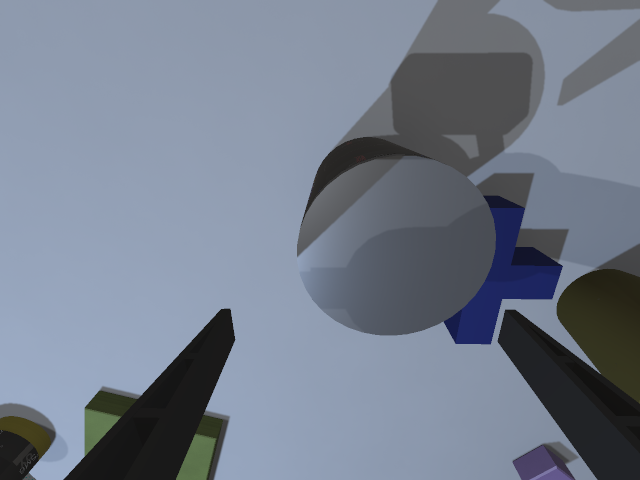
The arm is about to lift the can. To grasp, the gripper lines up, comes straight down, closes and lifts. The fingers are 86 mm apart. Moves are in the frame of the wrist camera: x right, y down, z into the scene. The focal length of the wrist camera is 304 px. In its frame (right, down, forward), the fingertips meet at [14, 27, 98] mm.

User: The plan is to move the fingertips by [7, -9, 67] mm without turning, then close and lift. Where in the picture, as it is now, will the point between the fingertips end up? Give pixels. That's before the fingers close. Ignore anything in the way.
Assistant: [359, 273]

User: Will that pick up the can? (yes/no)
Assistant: no

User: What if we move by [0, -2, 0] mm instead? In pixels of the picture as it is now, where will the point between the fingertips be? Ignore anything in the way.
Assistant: [364, 318]

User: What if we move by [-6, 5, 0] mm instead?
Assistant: [346, 342]

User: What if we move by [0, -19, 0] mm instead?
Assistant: [364, 266]

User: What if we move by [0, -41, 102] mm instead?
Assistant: [341, 218]

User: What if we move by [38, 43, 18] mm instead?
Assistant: [456, 423]

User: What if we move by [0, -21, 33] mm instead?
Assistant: [353, 254]

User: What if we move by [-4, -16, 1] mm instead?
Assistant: [352, 276]

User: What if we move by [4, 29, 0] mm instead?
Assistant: [376, 415]
